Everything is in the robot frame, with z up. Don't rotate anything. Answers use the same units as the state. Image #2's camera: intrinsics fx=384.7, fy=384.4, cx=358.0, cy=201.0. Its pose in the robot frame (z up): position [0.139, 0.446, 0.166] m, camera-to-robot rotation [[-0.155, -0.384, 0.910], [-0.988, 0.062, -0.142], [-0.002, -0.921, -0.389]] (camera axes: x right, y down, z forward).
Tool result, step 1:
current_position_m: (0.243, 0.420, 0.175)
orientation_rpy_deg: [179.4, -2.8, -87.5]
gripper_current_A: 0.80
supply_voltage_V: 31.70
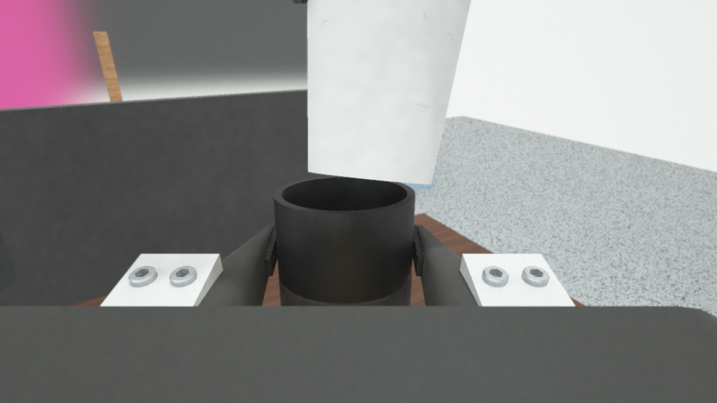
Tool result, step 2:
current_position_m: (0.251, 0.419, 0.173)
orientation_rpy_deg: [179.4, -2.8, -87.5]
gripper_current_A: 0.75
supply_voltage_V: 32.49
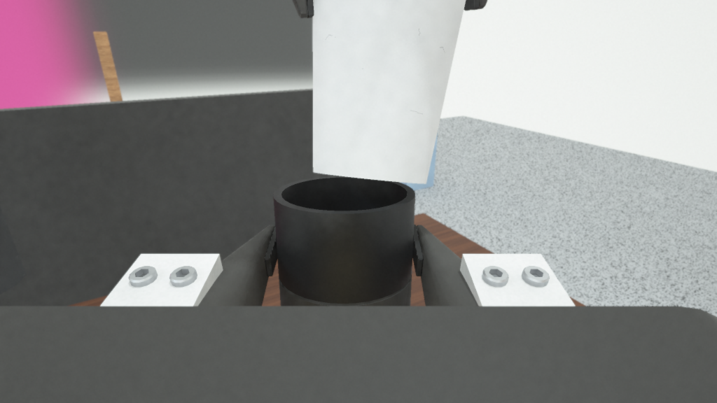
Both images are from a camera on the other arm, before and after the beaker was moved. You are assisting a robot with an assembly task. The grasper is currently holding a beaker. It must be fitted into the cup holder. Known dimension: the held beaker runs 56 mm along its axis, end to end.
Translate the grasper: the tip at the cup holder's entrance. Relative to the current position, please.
(0.000, 0.007, -0.004)

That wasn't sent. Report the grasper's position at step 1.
(0.243, 0.420, 0.175)
